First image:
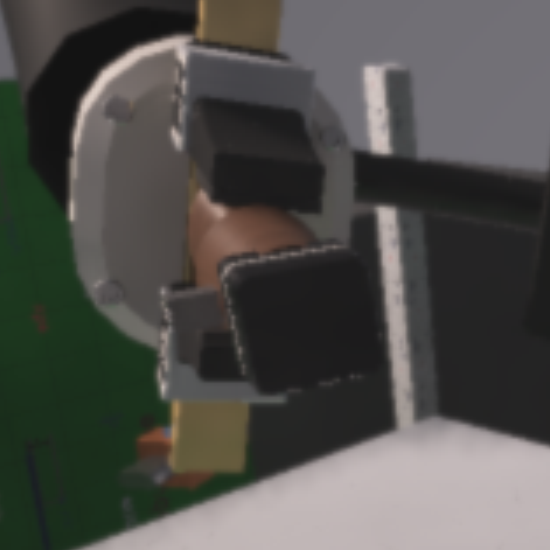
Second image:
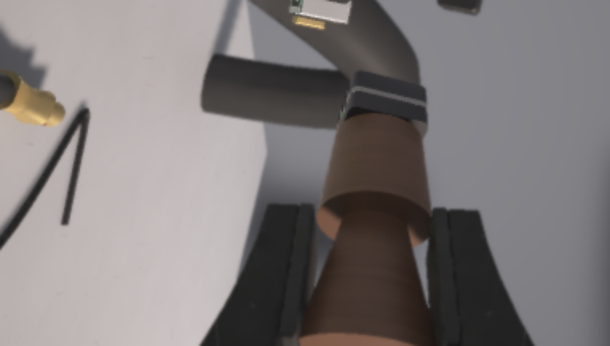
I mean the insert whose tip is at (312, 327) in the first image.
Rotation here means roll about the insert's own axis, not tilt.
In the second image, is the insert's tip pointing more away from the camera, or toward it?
Away
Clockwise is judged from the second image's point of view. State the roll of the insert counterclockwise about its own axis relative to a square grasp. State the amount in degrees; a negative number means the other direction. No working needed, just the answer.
-15
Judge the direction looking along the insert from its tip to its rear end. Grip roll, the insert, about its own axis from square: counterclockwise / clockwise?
Counterclockwise
